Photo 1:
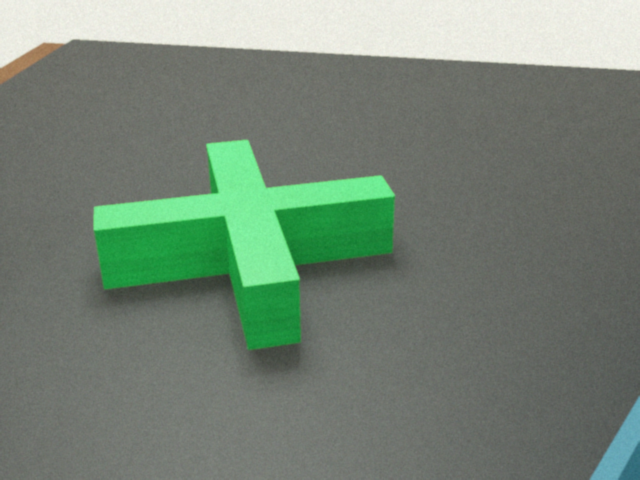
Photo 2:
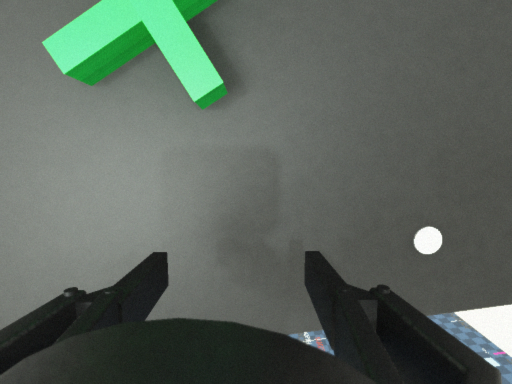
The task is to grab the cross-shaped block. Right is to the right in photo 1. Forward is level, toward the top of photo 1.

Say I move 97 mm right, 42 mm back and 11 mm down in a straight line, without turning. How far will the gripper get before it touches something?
All the way
